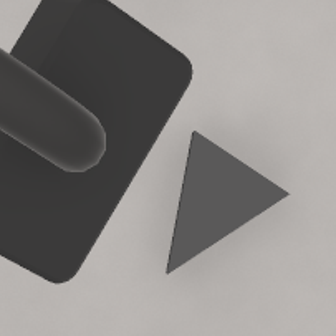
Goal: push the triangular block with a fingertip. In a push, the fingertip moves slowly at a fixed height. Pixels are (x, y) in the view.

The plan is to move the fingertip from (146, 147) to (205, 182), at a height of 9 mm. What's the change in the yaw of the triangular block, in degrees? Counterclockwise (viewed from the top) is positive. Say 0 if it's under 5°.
-22
